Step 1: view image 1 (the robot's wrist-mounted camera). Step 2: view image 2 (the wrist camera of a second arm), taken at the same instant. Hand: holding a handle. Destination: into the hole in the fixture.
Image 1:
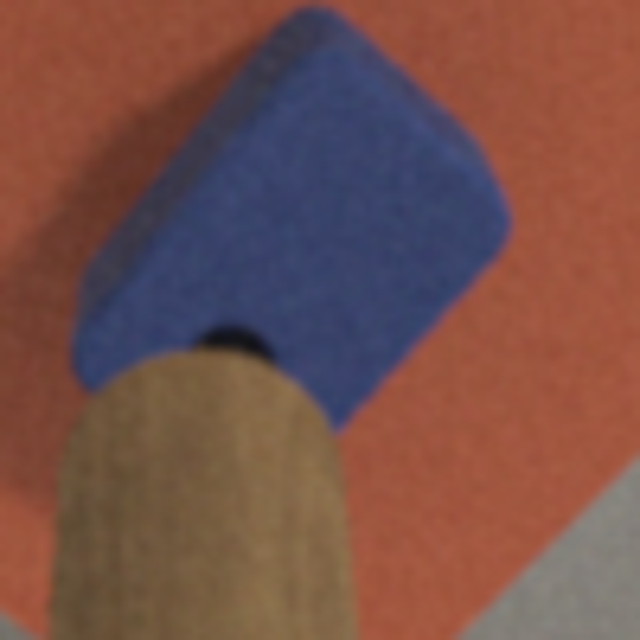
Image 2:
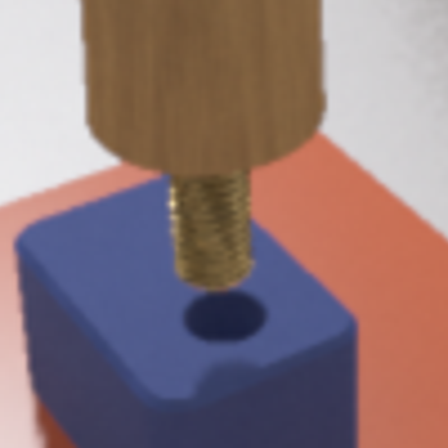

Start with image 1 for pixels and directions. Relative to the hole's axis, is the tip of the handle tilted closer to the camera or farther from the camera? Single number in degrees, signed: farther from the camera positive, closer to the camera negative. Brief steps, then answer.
If it were straight, the handle would be seen about 20° from end-on
It's seen about 20° from end-on
Its back end leans 20 - 20 = 0°
So: 0

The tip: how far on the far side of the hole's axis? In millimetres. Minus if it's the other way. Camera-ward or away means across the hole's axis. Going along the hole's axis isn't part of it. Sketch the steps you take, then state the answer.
Image 1: tip at [200, 405], hole at [229, 371]
Image 2: tip at [214, 267], hole at [224, 315]
Let g be the gap along the axis, d the offset away from image 1's camera, and s the offset to the right in image 1
s ≈ -3.4 mm
In image 1 it looks 3.4 mm out along the axis: 0.34 g + 0.94 d + 0.02 s = 3.4
In image 2 it looks 5.9 mm out along the axis: 0.78 g - 0.21 d + 0.58 s = 5.9
Solving: g = 10.1 mm, d = 0.0 mm
So: 0.0
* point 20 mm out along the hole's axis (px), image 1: [232, 437]
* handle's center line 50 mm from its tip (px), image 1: [202, 608]
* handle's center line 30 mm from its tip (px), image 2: [204, 61]
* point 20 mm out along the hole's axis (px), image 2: [219, 187]
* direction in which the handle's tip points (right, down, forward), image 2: [0.00, 0.87, 0.48]
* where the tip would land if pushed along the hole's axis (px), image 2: [217, 331]
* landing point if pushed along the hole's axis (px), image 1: [199, 373]
